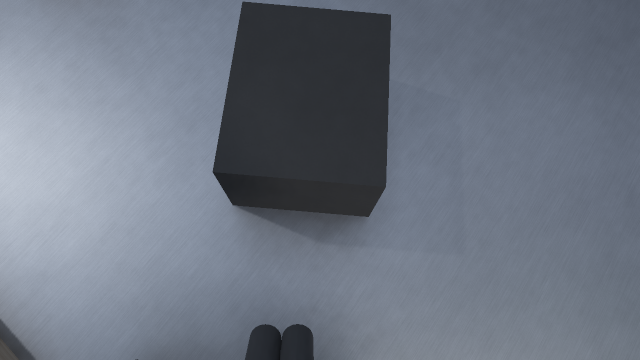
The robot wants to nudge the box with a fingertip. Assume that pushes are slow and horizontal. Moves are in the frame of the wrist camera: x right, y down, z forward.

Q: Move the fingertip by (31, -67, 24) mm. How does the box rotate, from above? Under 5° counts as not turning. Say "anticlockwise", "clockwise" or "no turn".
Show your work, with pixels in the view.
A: The push goes from (282, 340) to (359, 159).
In the view, it goes mostly up.
The center of mass is at (308, 114). Projected to the push's height, it's at (308, 99).
The push's line passes right of the center of mass.
Pushing up, right of the center of mass, turns it counterclockwise.
Answer: anticlockwise
